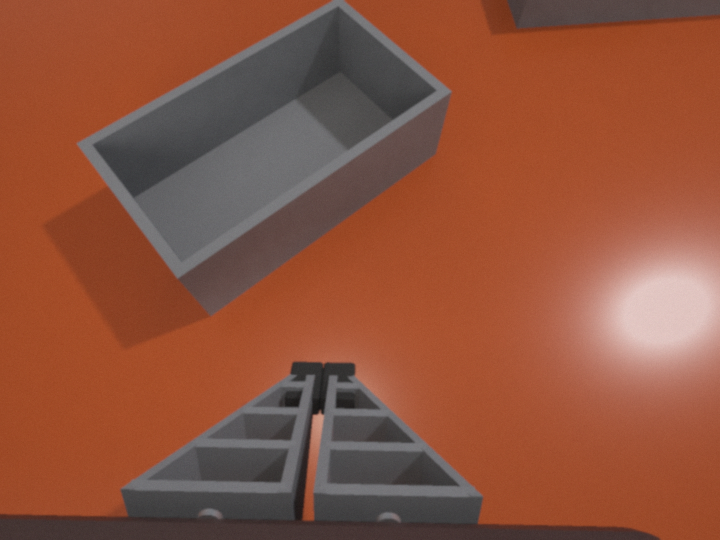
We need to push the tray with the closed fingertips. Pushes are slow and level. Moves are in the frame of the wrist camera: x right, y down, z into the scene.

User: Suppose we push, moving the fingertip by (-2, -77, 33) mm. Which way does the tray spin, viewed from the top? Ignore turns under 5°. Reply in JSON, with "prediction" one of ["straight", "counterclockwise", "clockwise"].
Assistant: {"prediction": "counterclockwise"}
